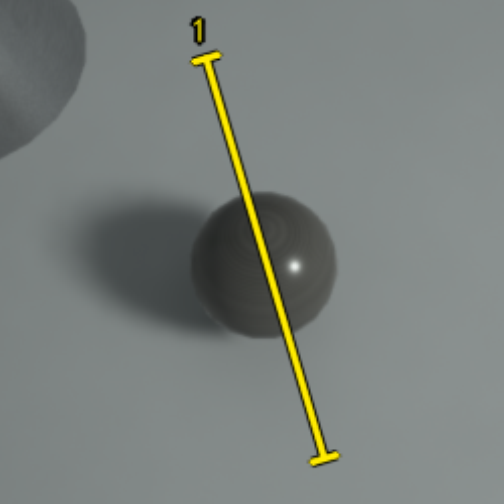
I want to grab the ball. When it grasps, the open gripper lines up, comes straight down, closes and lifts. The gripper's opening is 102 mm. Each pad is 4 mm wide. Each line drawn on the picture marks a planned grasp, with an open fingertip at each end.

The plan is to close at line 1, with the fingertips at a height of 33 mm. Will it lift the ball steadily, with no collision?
No.
